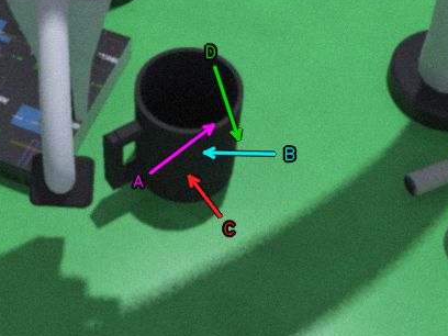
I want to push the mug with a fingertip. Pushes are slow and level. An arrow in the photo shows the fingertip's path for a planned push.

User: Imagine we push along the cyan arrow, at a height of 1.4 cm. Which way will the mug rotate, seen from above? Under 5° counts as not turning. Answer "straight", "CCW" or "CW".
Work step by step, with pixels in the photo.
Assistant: The push goes from (274, 154) to (205, 152).
In the photo, it goes mostly left.
The center of mass is at (178, 135). Projected to the push's height, it's at (177, 153).
The push's line passes through the center of mass.
Pushing left, through the center of mass, slides it with almost no turn.
Answer: straight
